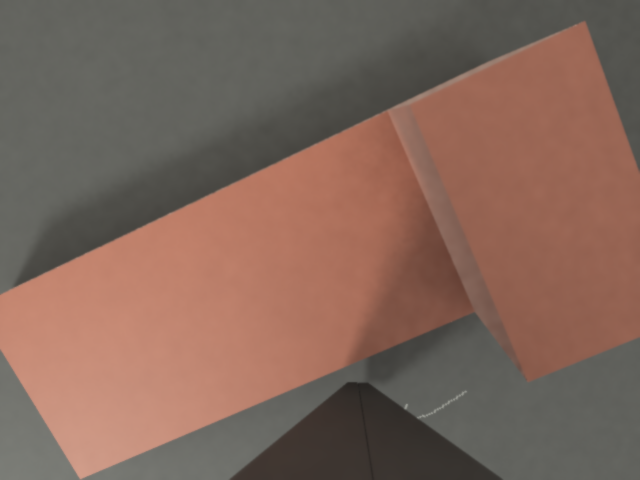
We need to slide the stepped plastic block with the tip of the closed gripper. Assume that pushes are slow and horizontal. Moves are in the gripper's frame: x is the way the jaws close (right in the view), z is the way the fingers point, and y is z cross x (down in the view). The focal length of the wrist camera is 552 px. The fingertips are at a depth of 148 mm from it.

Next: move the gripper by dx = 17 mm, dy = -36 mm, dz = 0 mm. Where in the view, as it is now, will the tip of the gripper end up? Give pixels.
[428, 270]

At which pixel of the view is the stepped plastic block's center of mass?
[343, 255]

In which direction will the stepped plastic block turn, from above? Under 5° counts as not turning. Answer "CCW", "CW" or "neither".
CCW
